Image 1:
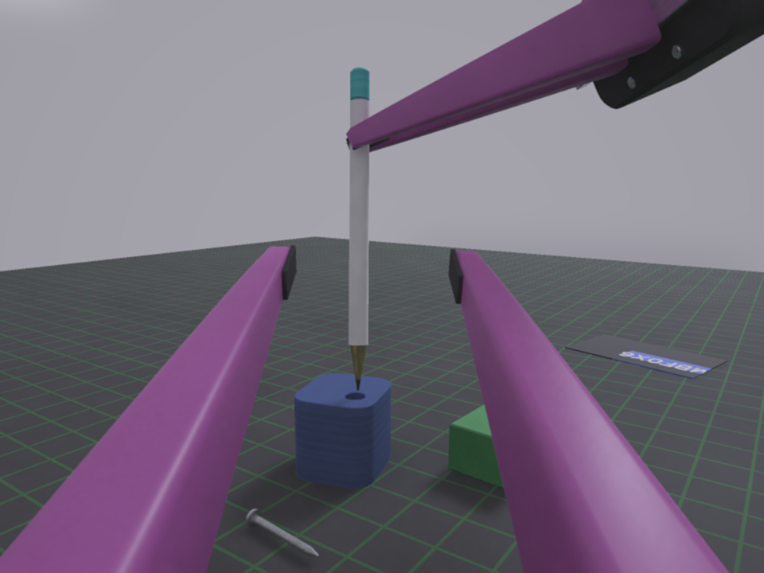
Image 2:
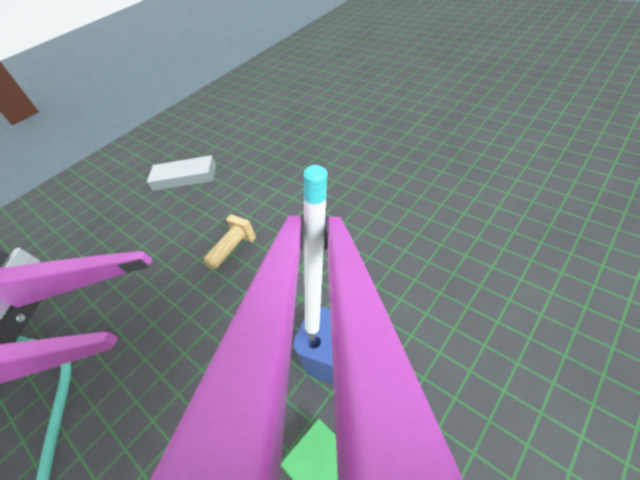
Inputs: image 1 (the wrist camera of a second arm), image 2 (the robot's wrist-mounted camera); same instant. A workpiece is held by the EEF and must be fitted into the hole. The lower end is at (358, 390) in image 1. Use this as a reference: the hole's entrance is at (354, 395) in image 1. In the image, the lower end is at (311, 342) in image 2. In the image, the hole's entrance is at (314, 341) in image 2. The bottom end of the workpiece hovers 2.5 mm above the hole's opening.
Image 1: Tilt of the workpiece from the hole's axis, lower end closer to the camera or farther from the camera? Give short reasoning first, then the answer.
If it were straight, the workpiece would be seen about 70° from end-on
It's seen about 80° from end-on
Its top leans 80 - 70 = 10° farther from the camera, so its lower end points closer to the camera
Answer: Closer
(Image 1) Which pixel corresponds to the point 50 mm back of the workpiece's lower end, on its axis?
(358, 260)
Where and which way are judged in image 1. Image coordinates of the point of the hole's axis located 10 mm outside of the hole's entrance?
(354, 371)
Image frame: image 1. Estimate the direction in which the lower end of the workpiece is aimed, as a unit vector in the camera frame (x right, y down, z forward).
[-0.01, 1.00, 0.01]
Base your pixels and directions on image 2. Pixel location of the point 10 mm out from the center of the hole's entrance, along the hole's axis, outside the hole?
(311, 333)
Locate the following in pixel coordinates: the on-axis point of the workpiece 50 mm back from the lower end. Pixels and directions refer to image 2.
(312, 294)
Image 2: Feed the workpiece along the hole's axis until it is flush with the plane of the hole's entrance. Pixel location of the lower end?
(312, 343)
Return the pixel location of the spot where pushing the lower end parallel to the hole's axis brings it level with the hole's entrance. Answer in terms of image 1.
(358, 396)
